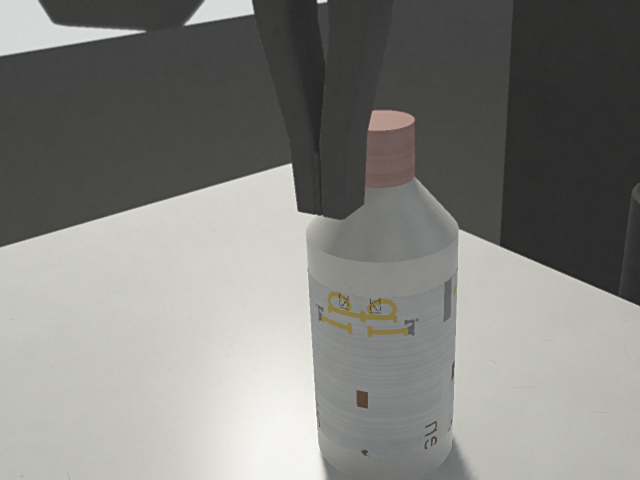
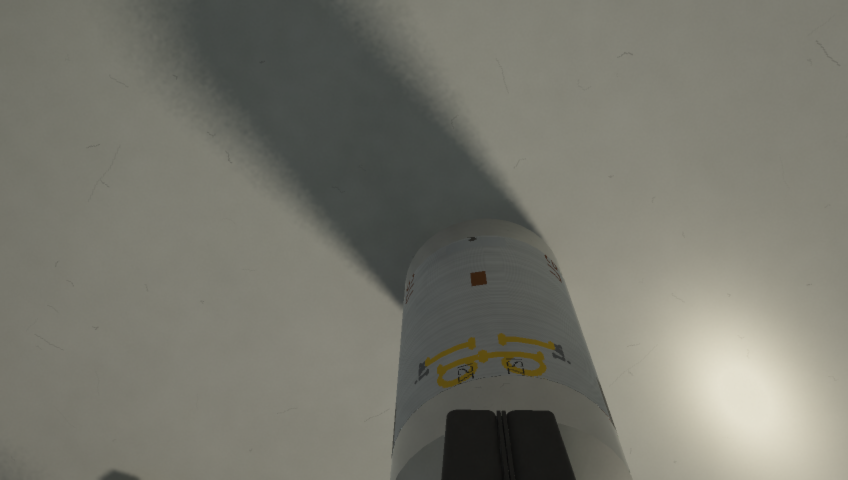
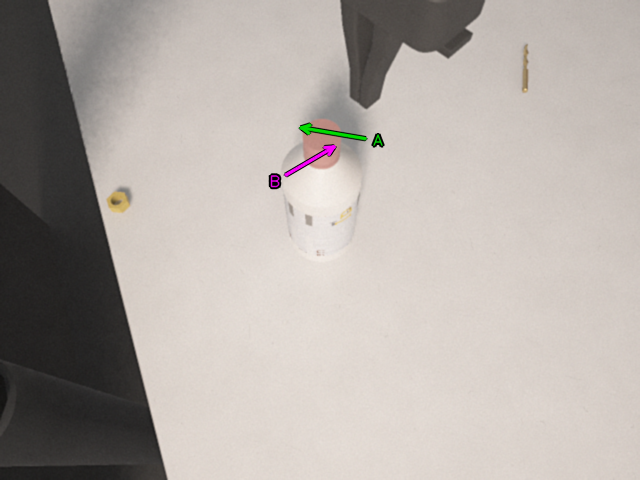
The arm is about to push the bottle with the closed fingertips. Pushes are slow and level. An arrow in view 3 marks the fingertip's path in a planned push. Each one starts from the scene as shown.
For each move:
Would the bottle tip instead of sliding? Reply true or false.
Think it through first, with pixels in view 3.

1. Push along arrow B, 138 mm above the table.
Center of mass: [321, 200]
Path: [286, 174] to [333, 147]
The push is 138 mm up, and the edge of the base is 33 mm past the center of mass.
Tipping takes table friction over about 0.2, and most tables have more.
Answer: true

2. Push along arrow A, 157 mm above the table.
Center of mass: [321, 200]
Path: [365, 138] to [301, 127]
The push is 157 mm up, and the edge of the base is 33 mm past the center of mass.
Tipping takes table friction over about 0.2, and most tables have more.
Answer: true
